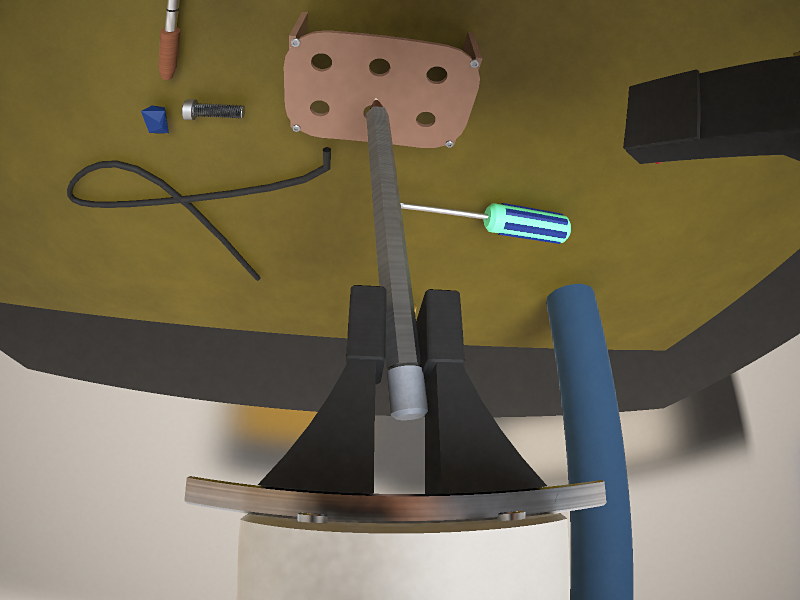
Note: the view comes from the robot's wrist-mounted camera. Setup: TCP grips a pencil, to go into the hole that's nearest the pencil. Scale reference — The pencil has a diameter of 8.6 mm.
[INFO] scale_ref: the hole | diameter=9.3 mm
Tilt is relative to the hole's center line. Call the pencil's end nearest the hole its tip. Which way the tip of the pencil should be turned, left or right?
It should be turned to the right.
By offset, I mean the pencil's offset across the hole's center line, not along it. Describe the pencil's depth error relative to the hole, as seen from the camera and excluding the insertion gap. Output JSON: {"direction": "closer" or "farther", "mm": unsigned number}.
{"direction": "farther", "mm": 2.1}
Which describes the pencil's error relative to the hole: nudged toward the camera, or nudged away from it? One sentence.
It's nudged away from the camera.
